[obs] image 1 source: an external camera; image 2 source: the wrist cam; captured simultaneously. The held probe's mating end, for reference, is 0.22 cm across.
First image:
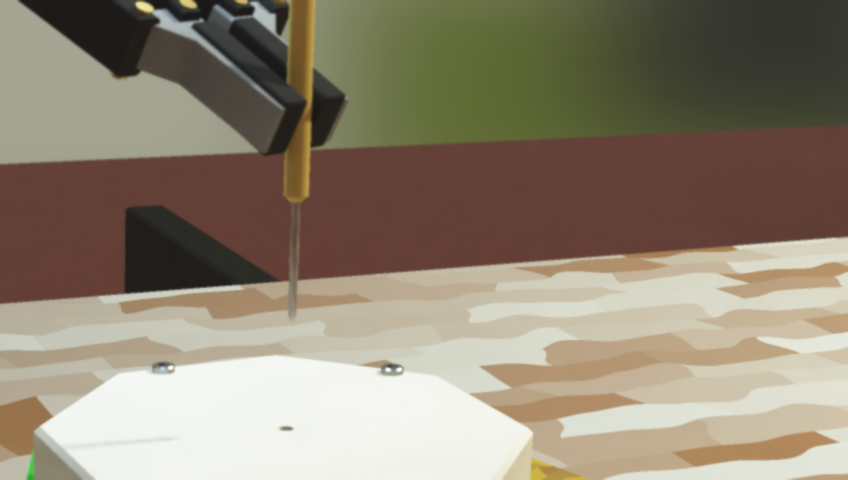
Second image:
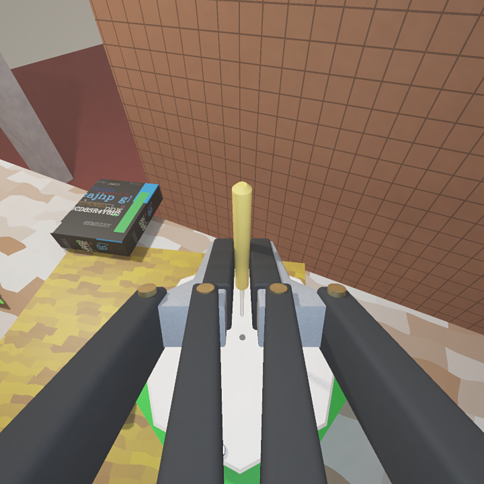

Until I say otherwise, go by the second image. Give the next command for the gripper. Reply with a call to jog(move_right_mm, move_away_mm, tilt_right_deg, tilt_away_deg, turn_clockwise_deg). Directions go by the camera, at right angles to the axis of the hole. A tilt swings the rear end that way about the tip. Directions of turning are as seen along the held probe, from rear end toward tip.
jog(0.3, -0.7, 0, 0, 0)
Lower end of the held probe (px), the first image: (291, 326)
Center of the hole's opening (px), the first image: (286, 428)
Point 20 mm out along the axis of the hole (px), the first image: (288, 354)
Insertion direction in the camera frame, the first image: [-0.04, 0.97, 0.23]
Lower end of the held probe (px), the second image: (242, 317)
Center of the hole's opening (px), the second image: (242, 337)
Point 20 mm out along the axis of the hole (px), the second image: (242, 324)
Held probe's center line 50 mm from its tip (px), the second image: (242, 264)
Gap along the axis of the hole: 27.7 mm
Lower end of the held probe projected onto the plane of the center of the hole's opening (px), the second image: (242, 336)
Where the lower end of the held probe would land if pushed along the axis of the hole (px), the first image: (288, 428)
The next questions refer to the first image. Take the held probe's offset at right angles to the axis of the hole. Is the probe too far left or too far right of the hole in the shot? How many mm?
Right, 0.7 mm
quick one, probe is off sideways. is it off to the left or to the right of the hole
to the right
